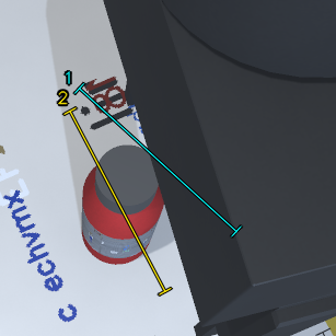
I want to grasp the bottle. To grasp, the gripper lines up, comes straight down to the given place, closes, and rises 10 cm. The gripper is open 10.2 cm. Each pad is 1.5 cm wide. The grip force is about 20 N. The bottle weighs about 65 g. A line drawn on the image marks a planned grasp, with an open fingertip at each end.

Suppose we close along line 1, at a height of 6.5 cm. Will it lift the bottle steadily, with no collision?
No.
